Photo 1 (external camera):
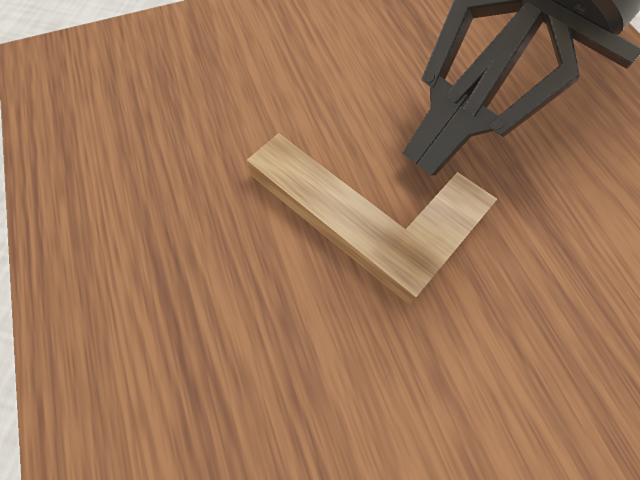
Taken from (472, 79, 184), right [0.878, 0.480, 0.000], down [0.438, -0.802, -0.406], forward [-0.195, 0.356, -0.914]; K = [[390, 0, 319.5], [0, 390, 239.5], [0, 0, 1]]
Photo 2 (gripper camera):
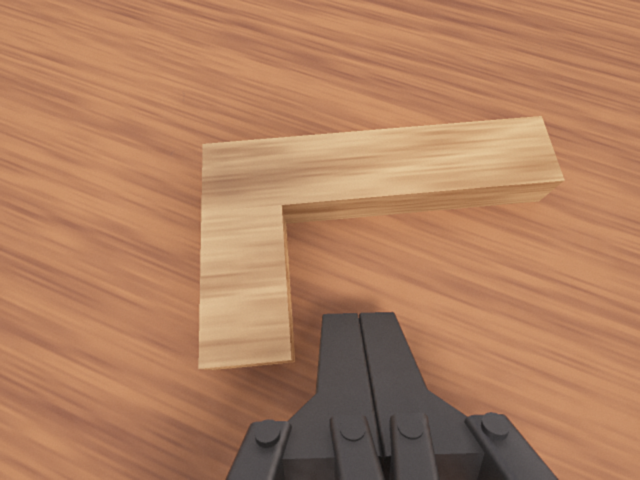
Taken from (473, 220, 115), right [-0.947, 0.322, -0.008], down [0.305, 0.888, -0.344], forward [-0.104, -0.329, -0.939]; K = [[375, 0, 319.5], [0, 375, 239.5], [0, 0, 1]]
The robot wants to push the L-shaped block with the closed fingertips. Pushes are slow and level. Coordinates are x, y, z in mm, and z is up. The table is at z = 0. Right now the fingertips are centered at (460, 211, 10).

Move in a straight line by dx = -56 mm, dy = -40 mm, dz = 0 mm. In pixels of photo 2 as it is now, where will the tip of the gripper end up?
(475, 154)

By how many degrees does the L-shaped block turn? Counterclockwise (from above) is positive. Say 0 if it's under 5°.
14

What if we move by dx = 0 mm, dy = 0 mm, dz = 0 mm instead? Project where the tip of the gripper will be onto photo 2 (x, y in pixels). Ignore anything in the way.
(358, 329)

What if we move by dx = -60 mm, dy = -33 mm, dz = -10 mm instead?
(484, 183)

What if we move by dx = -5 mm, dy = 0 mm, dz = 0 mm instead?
(374, 323)
